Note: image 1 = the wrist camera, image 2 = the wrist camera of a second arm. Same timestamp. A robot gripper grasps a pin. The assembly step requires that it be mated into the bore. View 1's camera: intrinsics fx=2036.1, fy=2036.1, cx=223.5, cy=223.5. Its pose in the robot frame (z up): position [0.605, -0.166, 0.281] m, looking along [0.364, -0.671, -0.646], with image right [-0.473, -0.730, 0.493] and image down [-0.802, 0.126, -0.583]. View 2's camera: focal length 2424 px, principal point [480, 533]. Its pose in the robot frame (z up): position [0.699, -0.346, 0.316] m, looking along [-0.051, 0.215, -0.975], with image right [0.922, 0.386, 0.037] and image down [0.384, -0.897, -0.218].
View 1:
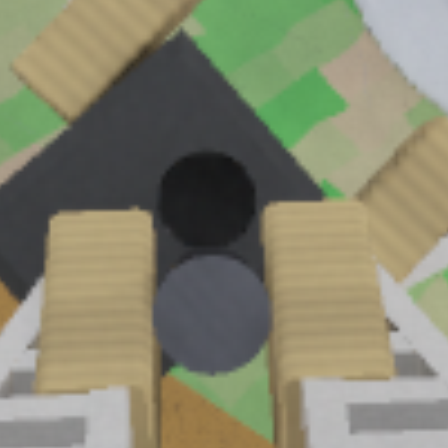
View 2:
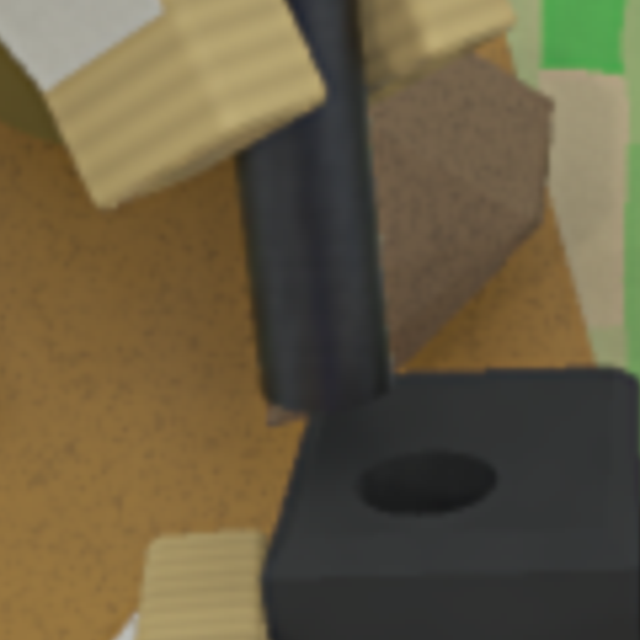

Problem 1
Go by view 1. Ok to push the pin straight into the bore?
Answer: No. Move the pin 9.5 mm up in the image. Then slide it straight in.
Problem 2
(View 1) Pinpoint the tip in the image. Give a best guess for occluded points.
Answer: [211, 294]
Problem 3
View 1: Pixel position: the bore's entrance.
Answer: [206, 200]
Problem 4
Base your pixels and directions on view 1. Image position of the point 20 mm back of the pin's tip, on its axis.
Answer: [211, 304]
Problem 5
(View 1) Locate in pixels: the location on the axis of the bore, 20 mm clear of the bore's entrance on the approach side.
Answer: [206, 200]
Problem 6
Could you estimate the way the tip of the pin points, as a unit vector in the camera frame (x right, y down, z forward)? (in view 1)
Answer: [-0.01, -0.01, 1.00]
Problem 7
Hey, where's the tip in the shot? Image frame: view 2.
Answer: [326, 385]
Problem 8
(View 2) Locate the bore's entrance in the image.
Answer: [426, 482]
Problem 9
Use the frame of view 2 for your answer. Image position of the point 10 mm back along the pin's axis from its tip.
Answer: [313, 258]
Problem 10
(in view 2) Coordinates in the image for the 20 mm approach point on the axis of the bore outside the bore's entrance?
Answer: [404, 222]
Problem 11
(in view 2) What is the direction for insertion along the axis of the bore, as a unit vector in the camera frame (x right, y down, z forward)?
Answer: [0.06, 0.88, 0.47]
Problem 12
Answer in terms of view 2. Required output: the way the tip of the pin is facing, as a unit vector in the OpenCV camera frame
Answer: [0.06, 0.88, 0.47]
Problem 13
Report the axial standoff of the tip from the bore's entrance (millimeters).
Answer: 5.4 mm
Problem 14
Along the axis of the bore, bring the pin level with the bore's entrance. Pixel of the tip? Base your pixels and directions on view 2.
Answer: [333, 450]
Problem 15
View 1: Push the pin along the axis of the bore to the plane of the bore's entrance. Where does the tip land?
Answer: [211, 292]
